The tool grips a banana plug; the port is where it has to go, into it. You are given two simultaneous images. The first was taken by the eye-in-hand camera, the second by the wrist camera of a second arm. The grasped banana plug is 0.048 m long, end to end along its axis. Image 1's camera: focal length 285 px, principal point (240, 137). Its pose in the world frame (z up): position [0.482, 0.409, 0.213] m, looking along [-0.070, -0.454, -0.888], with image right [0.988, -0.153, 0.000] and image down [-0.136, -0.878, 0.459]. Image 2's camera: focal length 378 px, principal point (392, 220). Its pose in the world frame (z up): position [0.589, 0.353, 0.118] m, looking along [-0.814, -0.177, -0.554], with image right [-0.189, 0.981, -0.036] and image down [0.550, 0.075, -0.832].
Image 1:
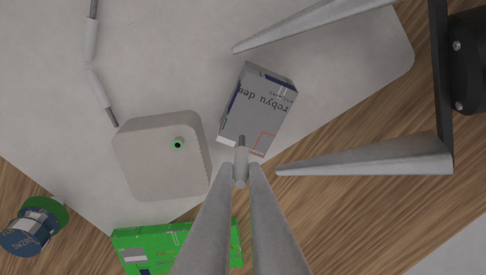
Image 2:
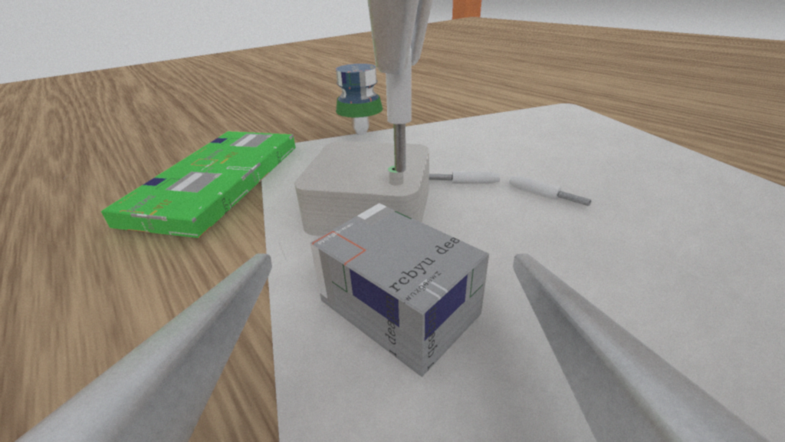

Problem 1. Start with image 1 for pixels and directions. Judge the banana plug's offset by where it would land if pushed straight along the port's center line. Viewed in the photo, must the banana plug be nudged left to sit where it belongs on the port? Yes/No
Yes
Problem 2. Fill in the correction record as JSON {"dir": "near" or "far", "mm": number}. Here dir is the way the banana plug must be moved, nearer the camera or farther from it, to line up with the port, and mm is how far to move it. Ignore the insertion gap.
{"dir": "far", "mm": 28.9}
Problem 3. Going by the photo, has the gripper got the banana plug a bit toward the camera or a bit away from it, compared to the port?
A bit toward the camera, 28.9 mm.
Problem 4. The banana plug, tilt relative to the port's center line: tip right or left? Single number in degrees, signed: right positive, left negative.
+1
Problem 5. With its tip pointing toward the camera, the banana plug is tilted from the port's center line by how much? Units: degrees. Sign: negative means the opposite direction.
0
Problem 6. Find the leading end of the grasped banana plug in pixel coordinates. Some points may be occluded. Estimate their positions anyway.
(242, 137)
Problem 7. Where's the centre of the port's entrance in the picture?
(177, 145)
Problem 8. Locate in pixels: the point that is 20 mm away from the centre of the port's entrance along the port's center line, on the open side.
(171, 160)
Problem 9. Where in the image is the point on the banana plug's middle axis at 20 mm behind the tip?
(241, 153)
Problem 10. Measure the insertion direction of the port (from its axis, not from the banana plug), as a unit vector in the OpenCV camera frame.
[0.00, -0.46, 0.89]
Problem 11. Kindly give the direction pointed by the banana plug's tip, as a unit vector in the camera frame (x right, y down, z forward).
[0.02, -0.46, 0.89]
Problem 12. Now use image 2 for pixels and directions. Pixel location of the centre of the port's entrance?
(395, 168)
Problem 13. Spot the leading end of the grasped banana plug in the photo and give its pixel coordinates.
(400, 170)
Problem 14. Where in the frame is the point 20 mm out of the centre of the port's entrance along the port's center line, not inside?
(394, 129)
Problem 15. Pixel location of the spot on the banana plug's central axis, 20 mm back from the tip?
(399, 114)
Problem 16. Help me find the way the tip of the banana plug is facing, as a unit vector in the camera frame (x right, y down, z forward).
[0.03, 0.84, 0.54]
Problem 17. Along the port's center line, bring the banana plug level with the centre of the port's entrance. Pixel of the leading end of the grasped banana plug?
(401, 225)
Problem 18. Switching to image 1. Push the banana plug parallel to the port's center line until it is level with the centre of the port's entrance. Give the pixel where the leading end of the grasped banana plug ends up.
(241, 121)
